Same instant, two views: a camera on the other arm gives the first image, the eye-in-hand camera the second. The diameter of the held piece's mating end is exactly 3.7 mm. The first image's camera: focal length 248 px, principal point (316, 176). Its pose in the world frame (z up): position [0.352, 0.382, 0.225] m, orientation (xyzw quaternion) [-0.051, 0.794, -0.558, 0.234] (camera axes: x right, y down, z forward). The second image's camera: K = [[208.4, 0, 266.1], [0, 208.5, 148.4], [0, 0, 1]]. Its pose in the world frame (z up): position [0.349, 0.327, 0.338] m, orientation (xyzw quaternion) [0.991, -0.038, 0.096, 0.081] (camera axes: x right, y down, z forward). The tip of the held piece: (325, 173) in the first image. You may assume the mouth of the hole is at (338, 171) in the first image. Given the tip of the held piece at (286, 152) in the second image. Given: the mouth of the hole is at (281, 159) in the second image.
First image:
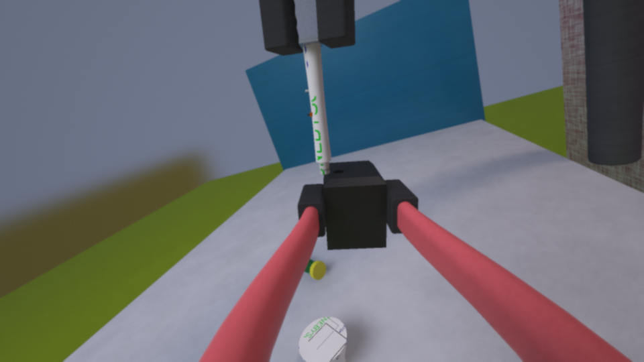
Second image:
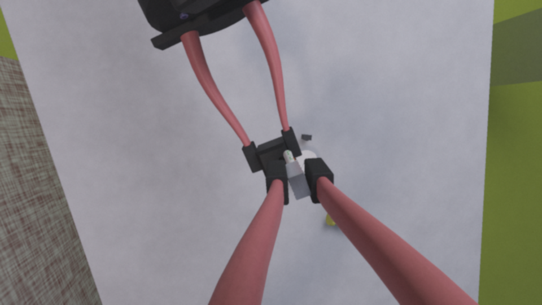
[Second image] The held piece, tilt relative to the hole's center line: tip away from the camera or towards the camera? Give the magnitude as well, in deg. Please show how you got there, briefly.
Tip at (286, 152)
50 mm back along its center line: (296, 177)
If it were straight, that would be at (293, 179)
The difference has a component of 2.2 px towards the camera
At about 2.0 px/mm, that's 2.2 / 2.0 = 1.1 mm
Its tail end leans asin(1.1 / 50) = 1° that way, so its tip points away from the camera
Answer: away, 1°
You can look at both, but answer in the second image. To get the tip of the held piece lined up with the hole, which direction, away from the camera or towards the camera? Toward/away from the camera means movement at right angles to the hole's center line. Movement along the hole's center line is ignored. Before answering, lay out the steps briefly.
The second image: tip at (286, 152), hole at (281, 159)
The first image: tip at (325, 173), hole at (338, 171)
Let g be the gap along the axis, d the offset away from the second image's camera, and s the offset to the right in the second image
s ≈ 4.5 mm
In the second image it looks -4.1 mm out along the axis: 0.28 g + 0.96 d - 0.05 s = -4.1
In the first image it looks -0.2 mm out along the axis: 0.96 g + 0.29 d + 0.05 s = -0.2
Solving: g = 0.9 mm, d = -4.3 mm
Answer: away
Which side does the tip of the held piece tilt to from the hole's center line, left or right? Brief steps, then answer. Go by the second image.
Tip at (286, 152)
50 mm back along its center line: (296, 177)
If it were straight, that would be at (293, 179)
The difference has a component of 3.5 px right
At about 2.15 px/mm, that's 3.5 / 2.15 = 1.6 mm
Its tail end leans asin(1.6 / 50) = 2° that way, so its tip points left
Answer: left
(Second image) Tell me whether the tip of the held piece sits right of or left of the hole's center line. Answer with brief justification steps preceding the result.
Tip at (286, 152), hole at (281, 159)
Gap along the axis ≈ 0.8 mm
Pushed straight in, it lands at (286, 152)
Its miss has a component of 6.3 px right
Scale that way ≈ 1.41 px/mm
Offset = 6.3 / 1.41 = 4.5 mm
Answer: right
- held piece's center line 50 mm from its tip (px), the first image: (309, 23)
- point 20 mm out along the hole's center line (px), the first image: (336, 119)
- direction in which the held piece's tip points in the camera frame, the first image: [0.11, 0.94, 0.32]
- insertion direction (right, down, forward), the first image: [0.08, 0.95, 0.30]
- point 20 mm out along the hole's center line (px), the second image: (282, 168)
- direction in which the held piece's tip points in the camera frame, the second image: [0.01, -0.21, 0.98]
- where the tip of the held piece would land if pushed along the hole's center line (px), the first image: (325, 175)
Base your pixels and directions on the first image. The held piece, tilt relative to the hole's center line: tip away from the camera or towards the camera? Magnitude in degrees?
away, 1°
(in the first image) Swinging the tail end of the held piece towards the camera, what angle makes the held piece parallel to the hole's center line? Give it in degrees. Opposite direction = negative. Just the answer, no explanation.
-1
